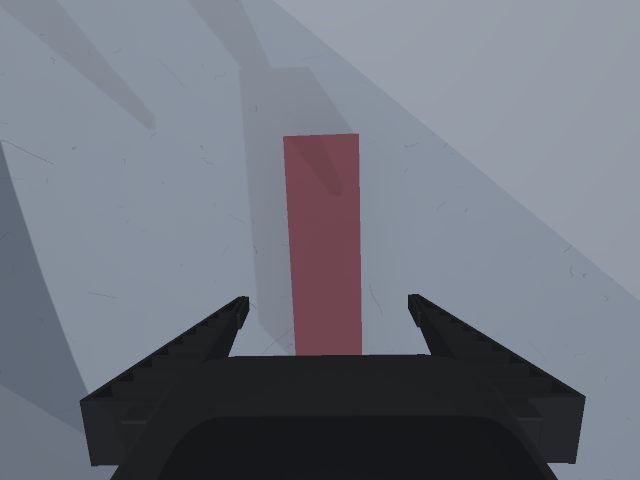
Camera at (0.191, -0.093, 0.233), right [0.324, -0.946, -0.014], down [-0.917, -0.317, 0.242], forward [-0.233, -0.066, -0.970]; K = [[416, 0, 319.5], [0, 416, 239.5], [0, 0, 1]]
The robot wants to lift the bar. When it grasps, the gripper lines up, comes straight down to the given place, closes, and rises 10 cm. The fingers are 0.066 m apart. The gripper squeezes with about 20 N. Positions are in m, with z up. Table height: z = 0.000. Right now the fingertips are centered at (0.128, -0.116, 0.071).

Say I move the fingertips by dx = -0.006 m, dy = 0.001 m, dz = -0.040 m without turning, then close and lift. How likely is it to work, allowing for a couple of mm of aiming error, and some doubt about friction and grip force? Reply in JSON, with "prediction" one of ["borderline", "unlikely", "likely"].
{"prediction": "borderline"}

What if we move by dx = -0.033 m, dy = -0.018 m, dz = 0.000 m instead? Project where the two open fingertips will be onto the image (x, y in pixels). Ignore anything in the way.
(267, 381) and (418, 379)

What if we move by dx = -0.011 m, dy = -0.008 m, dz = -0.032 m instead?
(269, 302) and (401, 301)

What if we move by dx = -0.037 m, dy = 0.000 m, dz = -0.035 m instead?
(242, 338) and (369, 337)
